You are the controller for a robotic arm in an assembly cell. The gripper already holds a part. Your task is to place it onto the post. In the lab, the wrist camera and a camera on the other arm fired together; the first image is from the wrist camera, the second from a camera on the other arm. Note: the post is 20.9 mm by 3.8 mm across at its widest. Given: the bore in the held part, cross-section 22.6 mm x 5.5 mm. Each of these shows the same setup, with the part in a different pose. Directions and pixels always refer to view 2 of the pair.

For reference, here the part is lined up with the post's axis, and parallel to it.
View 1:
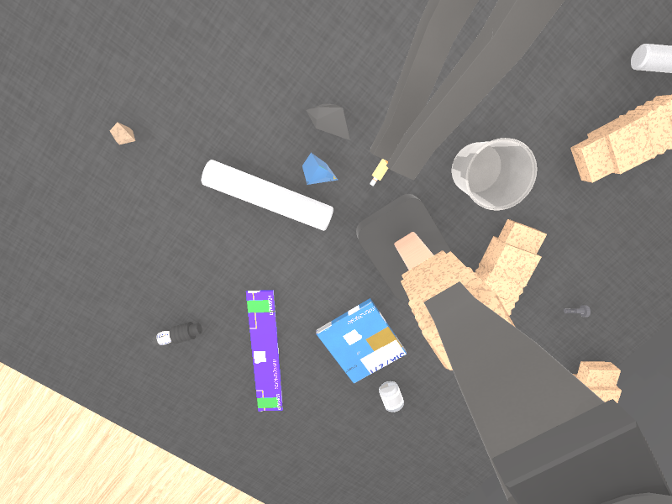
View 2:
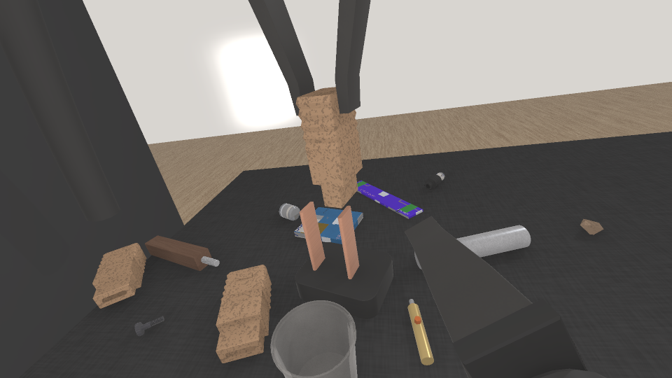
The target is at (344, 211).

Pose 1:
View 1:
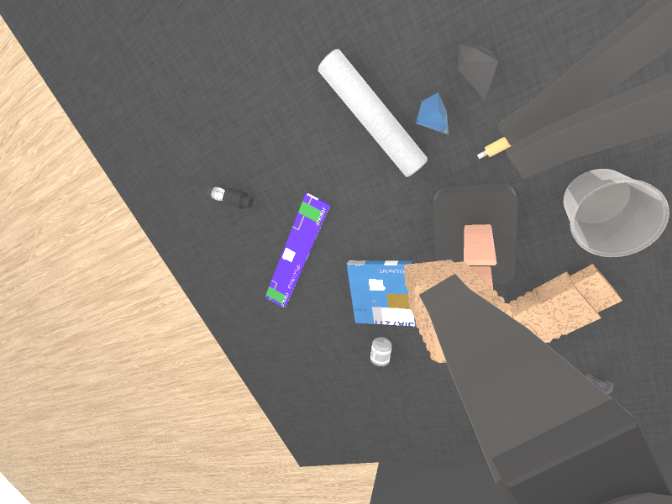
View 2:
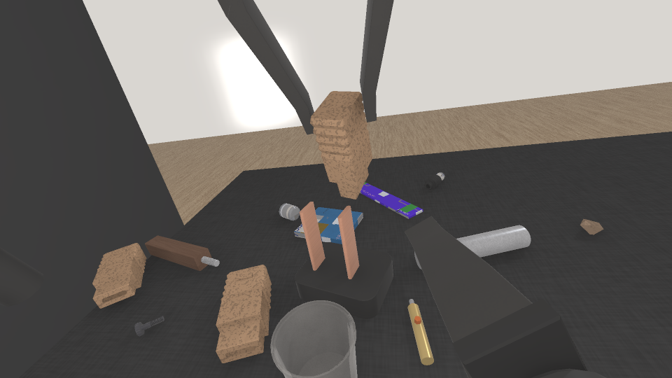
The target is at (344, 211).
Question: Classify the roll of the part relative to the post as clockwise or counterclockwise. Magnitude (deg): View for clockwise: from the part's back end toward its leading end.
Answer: Clockwise, 2 degrees
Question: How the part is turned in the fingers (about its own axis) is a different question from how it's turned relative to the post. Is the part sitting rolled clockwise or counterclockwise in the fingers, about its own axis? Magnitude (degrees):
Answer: Clockwise, 27 degrees
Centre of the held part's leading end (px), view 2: (355, 185)
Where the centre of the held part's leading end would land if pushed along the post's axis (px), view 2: (356, 193)
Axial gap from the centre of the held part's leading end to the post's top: 8.3 mm

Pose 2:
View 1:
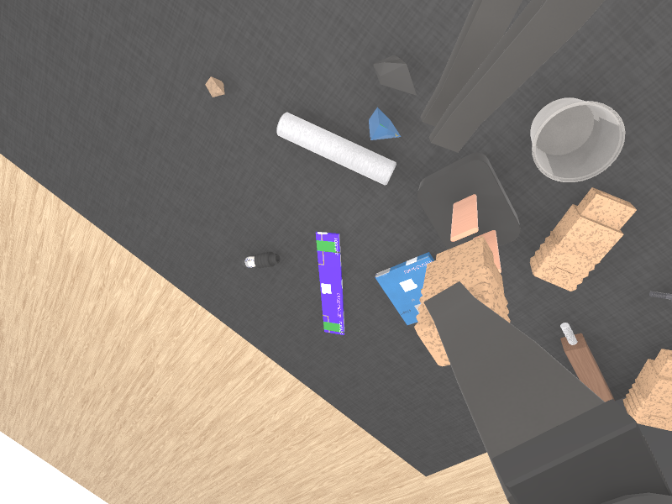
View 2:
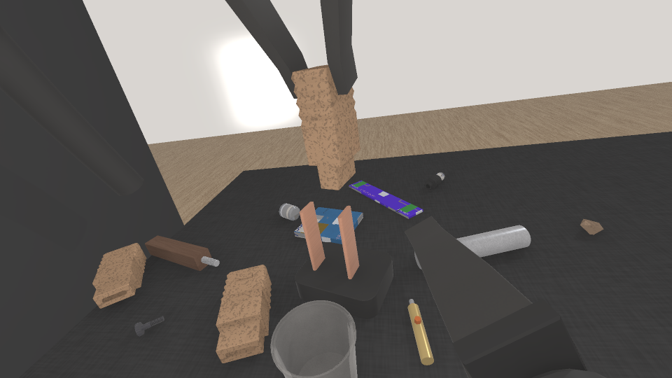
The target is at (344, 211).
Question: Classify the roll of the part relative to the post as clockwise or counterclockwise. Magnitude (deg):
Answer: 0 degrees
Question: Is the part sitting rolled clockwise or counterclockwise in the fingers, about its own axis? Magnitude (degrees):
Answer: 0 degrees
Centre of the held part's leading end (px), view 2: (339, 180)
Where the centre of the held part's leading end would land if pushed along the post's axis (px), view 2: (344, 211)
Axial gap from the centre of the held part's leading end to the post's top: 29.4 mm

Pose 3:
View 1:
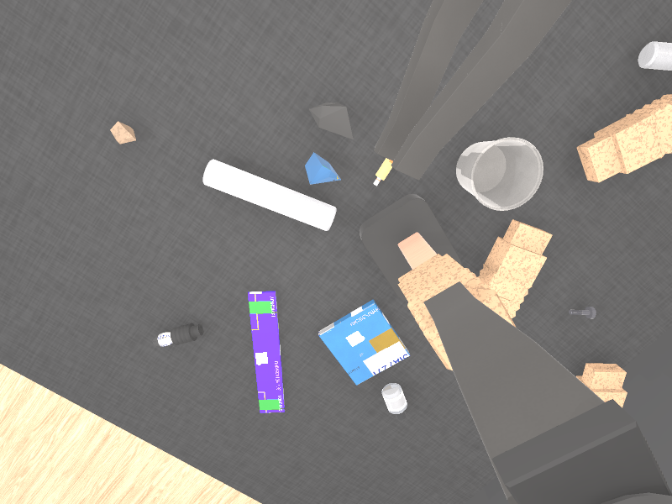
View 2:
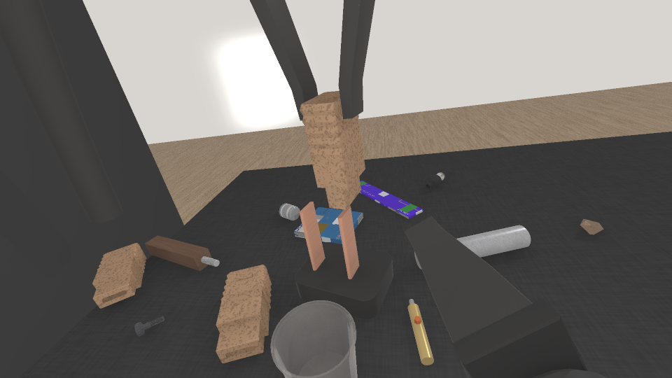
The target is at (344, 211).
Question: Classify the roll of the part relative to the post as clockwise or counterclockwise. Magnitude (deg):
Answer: 0 degrees
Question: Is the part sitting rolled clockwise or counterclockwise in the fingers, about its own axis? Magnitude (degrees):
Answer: 0 degrees
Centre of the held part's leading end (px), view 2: (345, 198)
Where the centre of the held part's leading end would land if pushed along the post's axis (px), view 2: (347, 208)
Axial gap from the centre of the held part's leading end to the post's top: 9.5 mm

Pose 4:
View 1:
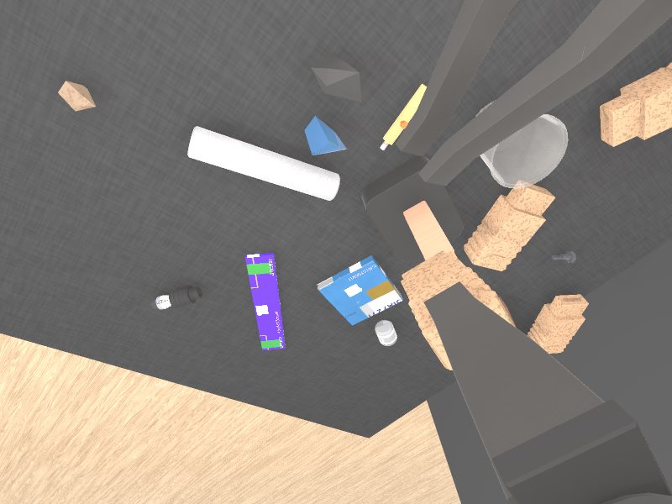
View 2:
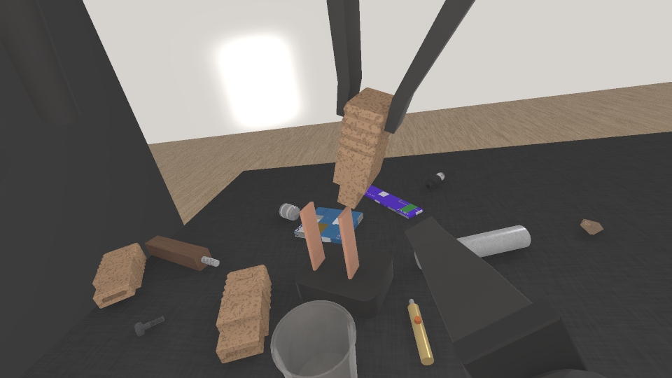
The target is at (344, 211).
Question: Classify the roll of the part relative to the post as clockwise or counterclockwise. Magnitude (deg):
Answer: 0 degrees
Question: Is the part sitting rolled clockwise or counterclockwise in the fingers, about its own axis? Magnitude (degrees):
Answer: 0 degrees
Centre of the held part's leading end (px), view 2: (353, 194)
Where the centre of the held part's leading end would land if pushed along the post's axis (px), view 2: (354, 205)
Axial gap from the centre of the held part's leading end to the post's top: 10.5 mm

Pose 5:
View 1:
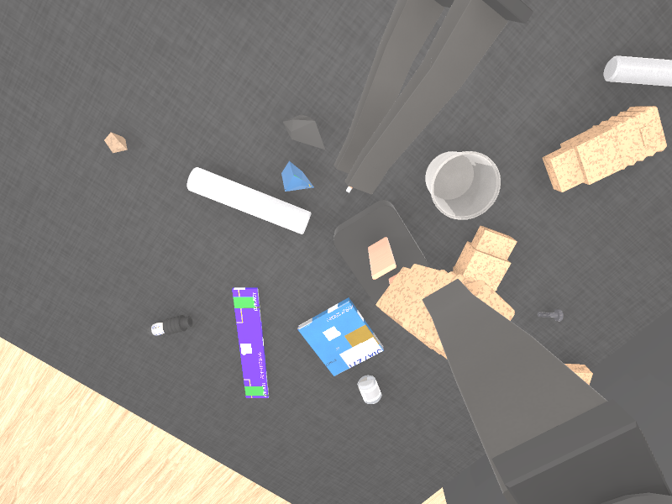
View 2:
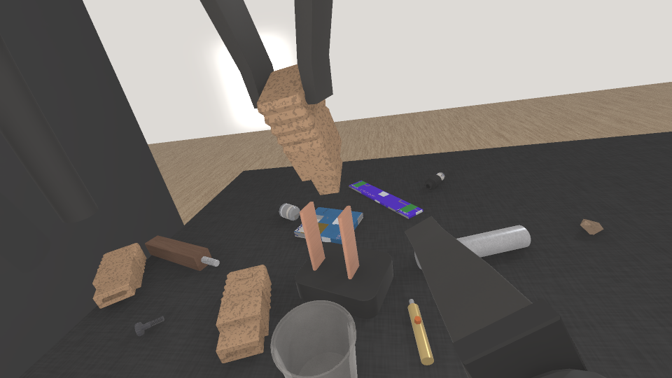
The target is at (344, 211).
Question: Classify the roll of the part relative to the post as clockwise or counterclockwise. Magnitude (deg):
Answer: Counterclockwise, 16 degrees
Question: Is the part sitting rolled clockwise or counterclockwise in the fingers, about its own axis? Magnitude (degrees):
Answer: Counterclockwise, 16 degrees
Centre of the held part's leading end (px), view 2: (331, 177)
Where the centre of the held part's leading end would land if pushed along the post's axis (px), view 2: (337, 214)
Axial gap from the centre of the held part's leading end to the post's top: 33.4 mm
